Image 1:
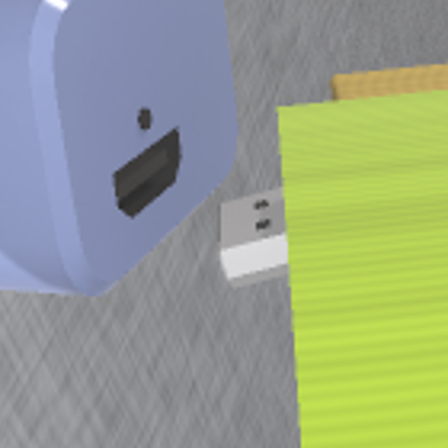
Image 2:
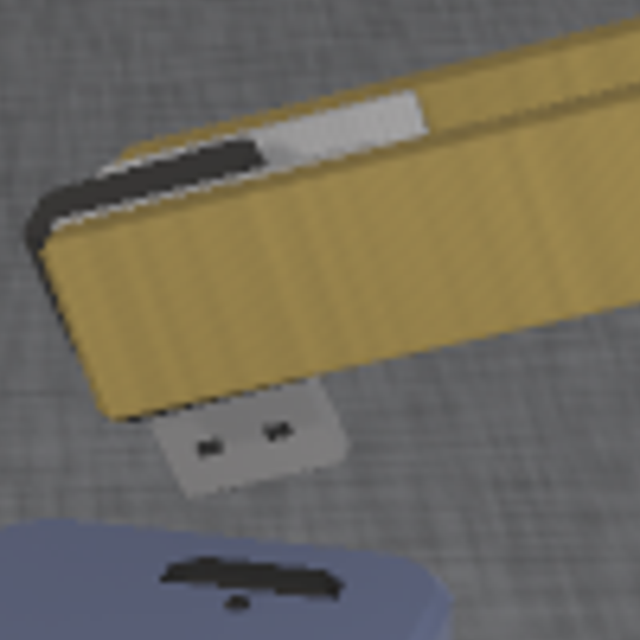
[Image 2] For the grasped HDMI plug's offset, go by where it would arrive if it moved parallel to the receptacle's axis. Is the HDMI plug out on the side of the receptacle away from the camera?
Yes
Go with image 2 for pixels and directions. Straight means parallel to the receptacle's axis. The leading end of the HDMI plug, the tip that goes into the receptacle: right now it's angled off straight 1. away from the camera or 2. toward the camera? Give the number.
1
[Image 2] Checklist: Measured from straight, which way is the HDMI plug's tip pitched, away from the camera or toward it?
The tip is pitched 3° away from the camera.
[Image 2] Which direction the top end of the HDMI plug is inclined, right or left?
It is inclined to the left.
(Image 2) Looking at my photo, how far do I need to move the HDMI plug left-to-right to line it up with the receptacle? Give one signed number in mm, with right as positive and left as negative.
-1.4 mm
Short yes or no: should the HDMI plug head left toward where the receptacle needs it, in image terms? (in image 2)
Yes
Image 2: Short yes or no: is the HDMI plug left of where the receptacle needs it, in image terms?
No
